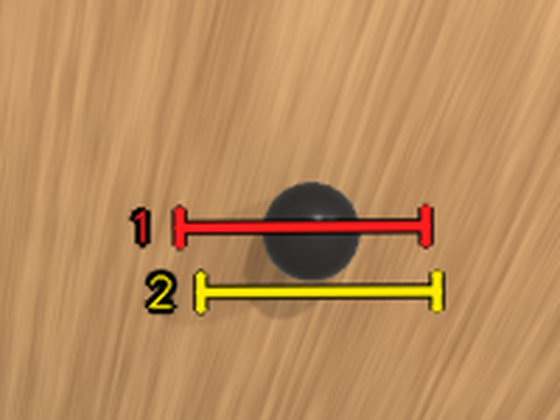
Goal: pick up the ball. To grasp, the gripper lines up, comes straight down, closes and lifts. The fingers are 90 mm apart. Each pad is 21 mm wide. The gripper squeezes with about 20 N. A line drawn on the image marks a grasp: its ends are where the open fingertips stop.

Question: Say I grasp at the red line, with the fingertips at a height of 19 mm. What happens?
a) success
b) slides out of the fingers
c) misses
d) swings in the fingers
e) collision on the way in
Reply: a
